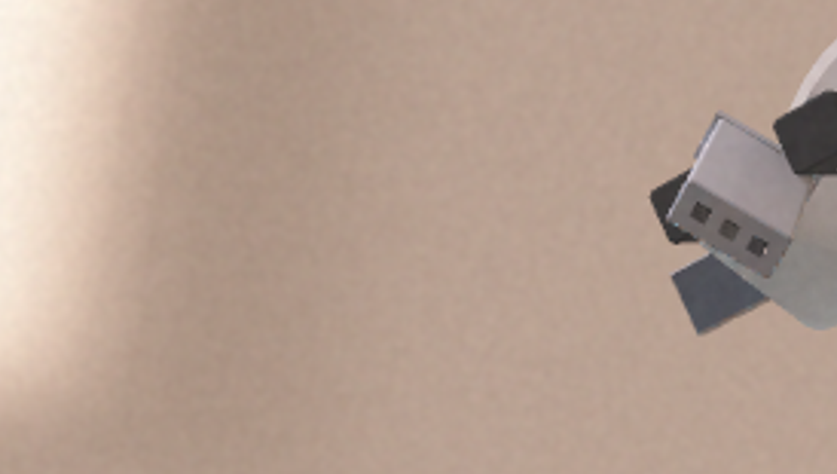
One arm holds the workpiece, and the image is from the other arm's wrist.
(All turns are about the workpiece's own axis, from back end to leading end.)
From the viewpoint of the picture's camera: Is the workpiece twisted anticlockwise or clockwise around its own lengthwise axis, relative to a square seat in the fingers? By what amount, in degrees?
Anticlockwise, 30°
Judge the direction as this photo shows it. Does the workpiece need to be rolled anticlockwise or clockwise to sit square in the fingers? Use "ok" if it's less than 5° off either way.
Clockwise
